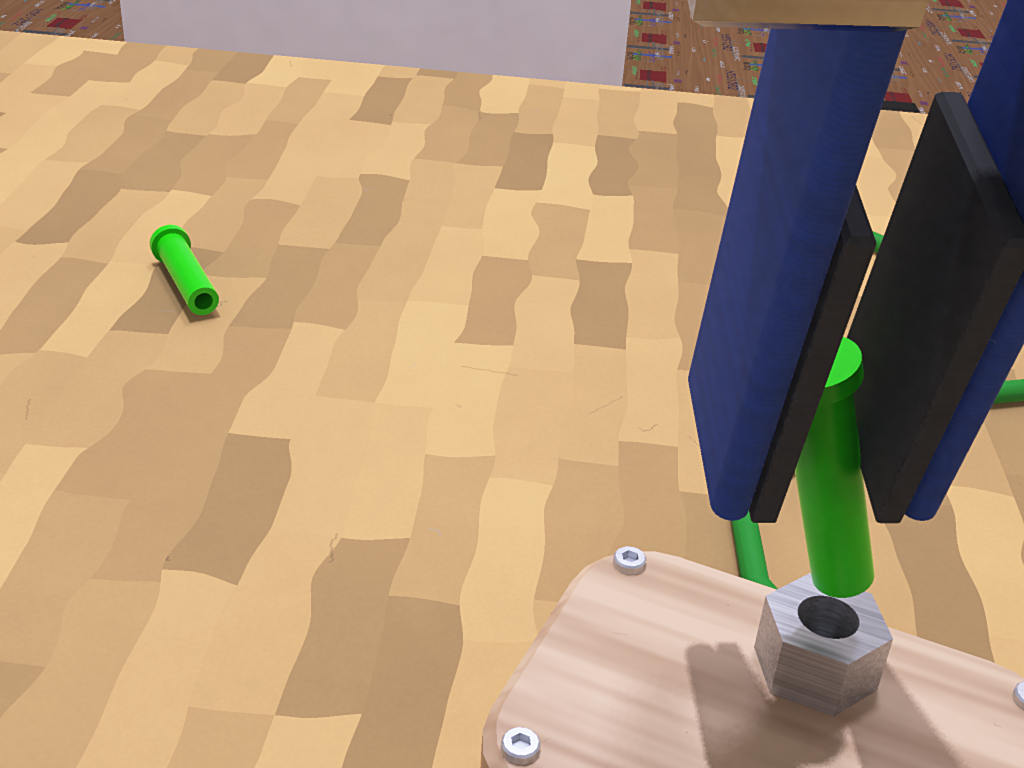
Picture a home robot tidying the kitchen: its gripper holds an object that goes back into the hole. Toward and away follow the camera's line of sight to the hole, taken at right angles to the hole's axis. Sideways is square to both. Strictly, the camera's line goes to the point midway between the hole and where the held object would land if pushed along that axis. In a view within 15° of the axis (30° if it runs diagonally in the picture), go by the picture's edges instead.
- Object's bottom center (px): (842, 575)
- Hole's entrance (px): (828, 616)
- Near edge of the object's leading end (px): (838, 597)
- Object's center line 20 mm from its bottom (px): (822, 429)
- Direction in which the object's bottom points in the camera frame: [0.25, 0.79, 0.56]
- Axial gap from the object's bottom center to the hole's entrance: 6.6 mm
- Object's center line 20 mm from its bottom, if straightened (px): (884, 419)
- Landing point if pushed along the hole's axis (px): (830, 621)
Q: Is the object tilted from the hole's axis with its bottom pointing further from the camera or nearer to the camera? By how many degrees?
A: Further, 8.8 deg
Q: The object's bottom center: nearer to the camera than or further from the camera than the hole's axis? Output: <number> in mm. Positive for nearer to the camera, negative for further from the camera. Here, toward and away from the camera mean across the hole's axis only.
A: 0.6
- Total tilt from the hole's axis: 17.7 deg
